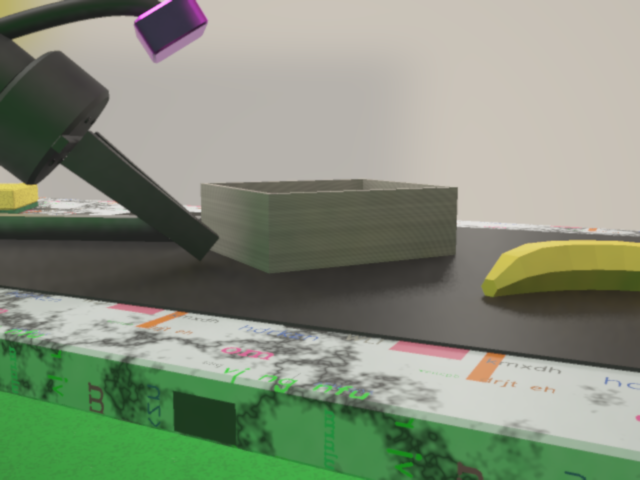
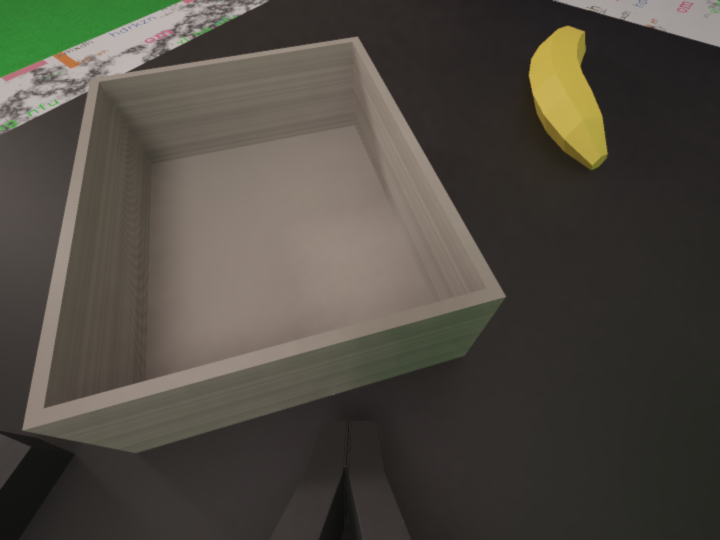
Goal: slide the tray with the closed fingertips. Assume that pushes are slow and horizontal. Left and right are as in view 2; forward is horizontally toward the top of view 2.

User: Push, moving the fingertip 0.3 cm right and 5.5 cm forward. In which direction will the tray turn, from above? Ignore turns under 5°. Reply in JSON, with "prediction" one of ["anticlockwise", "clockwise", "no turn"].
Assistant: {"prediction": "anticlockwise"}
